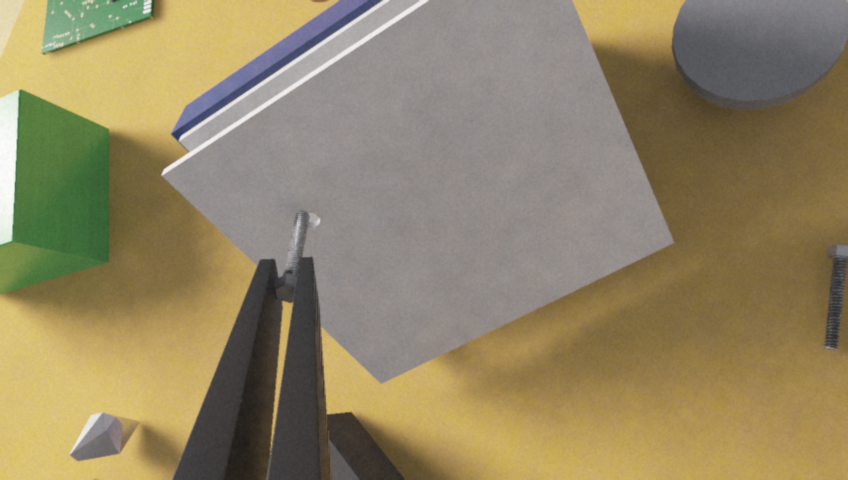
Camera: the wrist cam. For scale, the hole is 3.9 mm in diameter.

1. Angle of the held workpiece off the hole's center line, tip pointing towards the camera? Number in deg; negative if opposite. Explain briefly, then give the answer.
If it were straight, the held workpiece would be seen about 34° from end-on
It's seen about 37° from end-on
Its tail end leans 37 - 34 = 3° further from the camera, so its tip points nearer to the camera
Answer: 3

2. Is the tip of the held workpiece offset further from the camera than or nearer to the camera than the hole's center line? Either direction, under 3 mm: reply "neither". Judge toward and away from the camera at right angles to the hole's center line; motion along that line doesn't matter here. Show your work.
Tip at (302, 215), hole at (310, 221)
Gap along the axis ≈ 1.8 mm
Pushed straight in, it lands at (303, 211)
Its miss has a component of 9.2 px nearer to the camera
Scale that way ≈ 3.84 px/mm
Offset = 9.2 / 3.84 = 2.4 mm
Answer: neither

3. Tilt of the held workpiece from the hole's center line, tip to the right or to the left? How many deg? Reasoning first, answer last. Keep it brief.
Tip at (302, 215)
20 mm back along its center line: (290, 279)
If it were straight, that would be at (295, 276)
The difference has a component of 4.8 px to the left
At about 5.52 px/mm, that's 4.8 / 5.52 = 0.9 mm
Its tail end leans asin(0.9 / 20) = 3° that way, so its tip points to the right
Answer: 3 deg right

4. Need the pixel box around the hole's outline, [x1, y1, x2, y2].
[301, 213, 319, 228]

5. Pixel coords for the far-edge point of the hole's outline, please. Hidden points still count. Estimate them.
(309, 228)

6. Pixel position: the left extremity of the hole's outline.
(301, 220)

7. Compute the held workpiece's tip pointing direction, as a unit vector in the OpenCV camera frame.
[-0.05, -0.63, 0.77]

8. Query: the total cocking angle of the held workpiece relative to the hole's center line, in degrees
4
